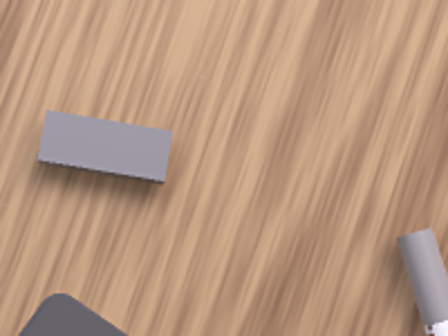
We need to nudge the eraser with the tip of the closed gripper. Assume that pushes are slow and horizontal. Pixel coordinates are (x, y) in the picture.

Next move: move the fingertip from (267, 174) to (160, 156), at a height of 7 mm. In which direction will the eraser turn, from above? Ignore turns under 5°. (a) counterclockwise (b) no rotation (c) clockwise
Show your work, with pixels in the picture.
In the picture, it goes mostly left.
The center of mass is at (105, 147).
The push's line passes through the center of mass.
Pushing left, through the center of mass, slides it with almost no turn.
Answer: b
